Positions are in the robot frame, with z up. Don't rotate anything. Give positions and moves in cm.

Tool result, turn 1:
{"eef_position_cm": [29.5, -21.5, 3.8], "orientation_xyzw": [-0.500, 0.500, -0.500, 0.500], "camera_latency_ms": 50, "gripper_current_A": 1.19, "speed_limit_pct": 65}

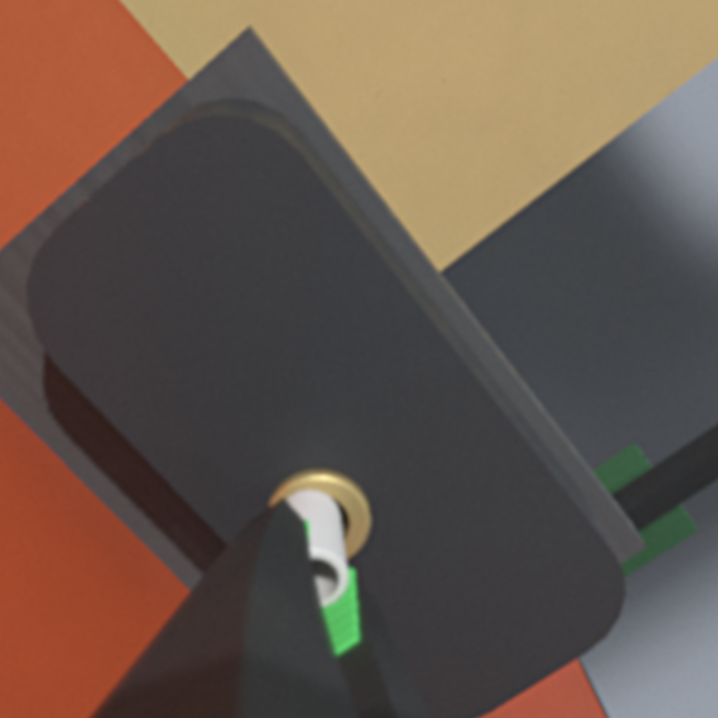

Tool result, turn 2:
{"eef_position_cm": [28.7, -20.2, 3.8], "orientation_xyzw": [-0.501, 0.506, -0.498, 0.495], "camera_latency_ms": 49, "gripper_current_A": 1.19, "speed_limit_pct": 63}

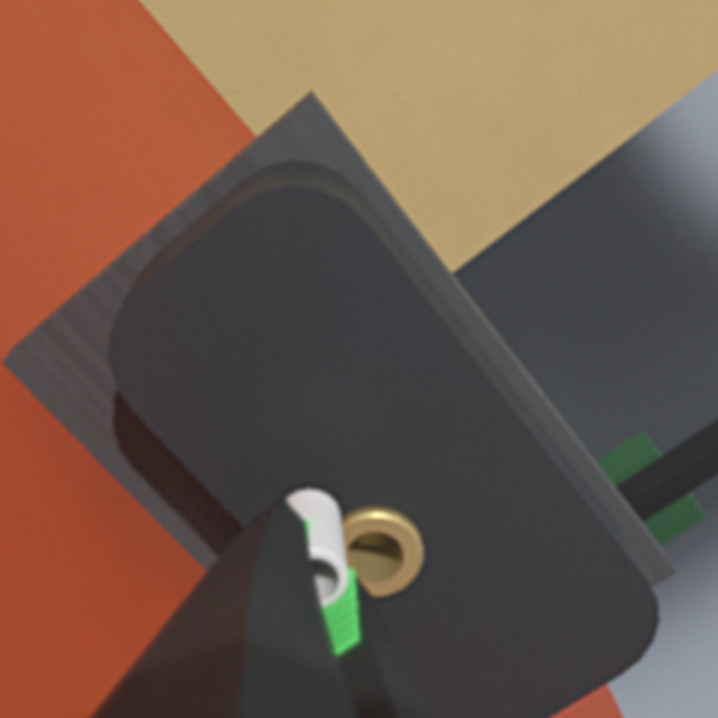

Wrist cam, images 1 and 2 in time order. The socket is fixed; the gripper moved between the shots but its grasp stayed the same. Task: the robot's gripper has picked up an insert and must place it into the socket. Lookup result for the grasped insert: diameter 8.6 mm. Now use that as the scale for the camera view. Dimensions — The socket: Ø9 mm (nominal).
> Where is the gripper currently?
[28.7, -20.2, 3.8]
